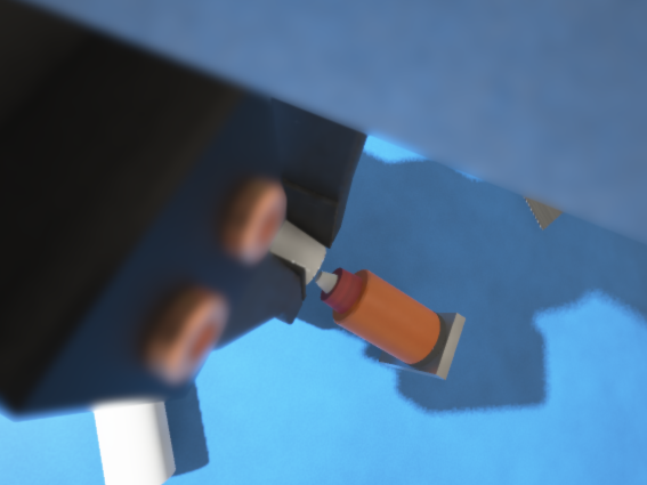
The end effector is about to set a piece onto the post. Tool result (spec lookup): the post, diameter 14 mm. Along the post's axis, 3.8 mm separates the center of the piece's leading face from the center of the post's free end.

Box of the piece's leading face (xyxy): [294, 246, 326, 292]
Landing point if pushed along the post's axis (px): (319, 274)
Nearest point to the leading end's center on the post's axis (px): (309, 270)
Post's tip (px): (318, 276)
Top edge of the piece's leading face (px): (324, 246)
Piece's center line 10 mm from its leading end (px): (284, 252)
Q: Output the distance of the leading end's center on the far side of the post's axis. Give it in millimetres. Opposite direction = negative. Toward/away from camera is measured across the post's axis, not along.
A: +0.1
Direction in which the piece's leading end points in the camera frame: [0.80, 0.54, 0.27]
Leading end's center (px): (309, 269)
